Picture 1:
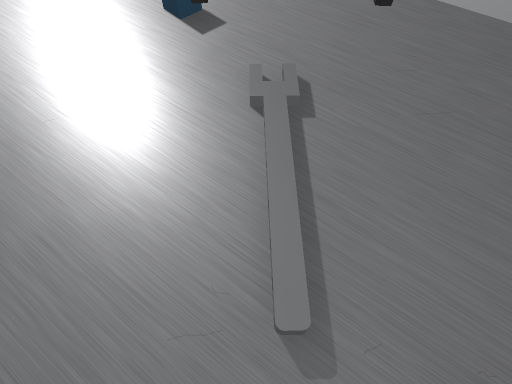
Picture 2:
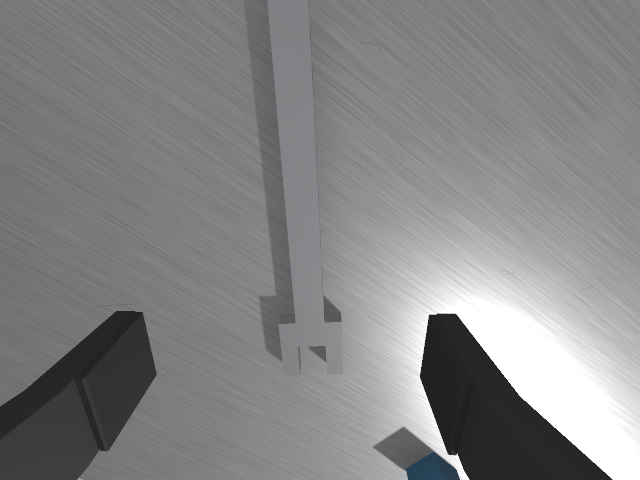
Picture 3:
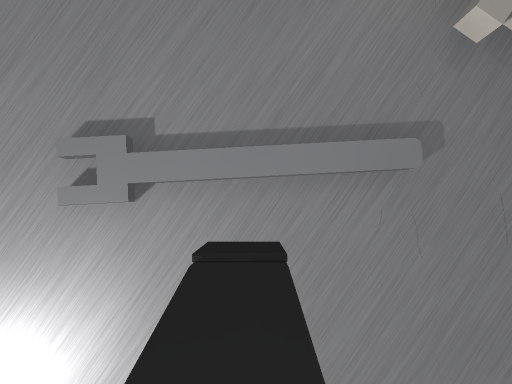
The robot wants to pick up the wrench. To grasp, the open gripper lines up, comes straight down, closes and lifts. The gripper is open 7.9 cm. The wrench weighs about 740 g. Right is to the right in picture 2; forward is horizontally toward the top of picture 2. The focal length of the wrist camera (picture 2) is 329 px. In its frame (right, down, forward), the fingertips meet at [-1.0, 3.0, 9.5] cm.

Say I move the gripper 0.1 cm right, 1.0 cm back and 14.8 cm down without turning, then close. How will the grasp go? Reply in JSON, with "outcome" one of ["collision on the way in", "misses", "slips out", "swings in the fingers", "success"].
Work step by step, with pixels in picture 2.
Open fingertips: [255, 219] and [364, 220]
Their height above the table: 0.5 cm
Way in: clear.
The fingers overlap it by 0.9 cm from their tips.
Width at the pads: 2.3 cm
Once gripped, the pads press on it head-on.
Weight: about 740 g
Center of mass: [304, 235], 1.1 cm horizontally from the middle of where it's gripped
The pads can hold that.
Answer: {"outcome": "success"}

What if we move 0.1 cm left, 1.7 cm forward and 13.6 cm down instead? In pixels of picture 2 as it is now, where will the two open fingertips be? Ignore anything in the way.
[245, 186] and [366, 186]

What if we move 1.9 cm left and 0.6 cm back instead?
[89, 359] and [355, 362]

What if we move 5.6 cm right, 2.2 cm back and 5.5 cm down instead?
[334, 305] and [503, 307]
